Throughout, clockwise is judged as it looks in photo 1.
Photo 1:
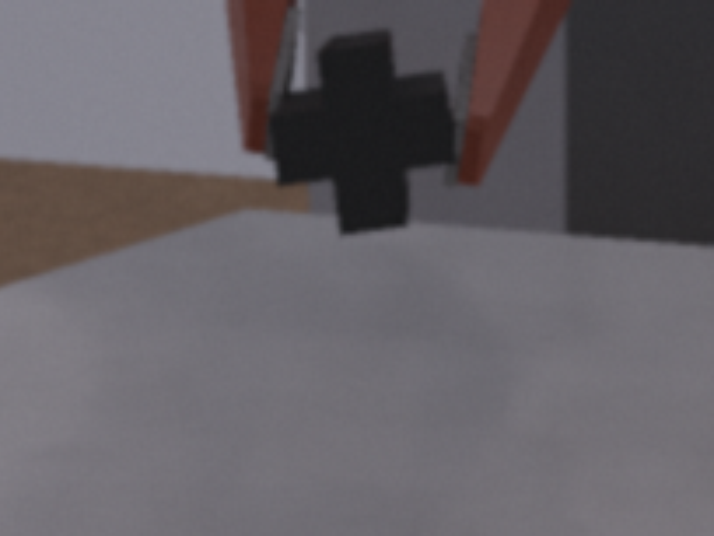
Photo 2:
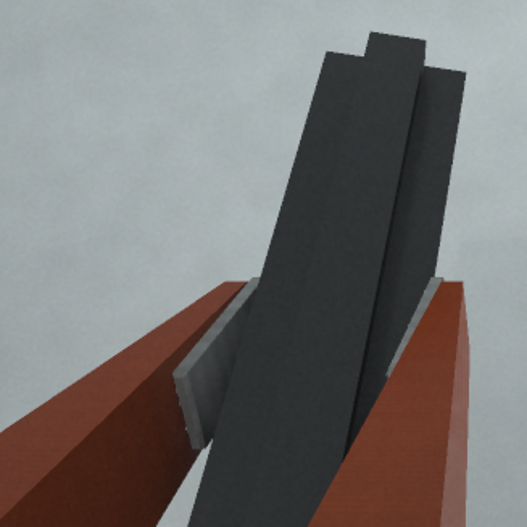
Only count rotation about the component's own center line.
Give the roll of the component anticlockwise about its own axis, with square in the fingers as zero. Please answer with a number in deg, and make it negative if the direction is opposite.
+16
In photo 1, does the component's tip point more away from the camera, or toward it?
toward
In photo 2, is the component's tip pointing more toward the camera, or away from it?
away
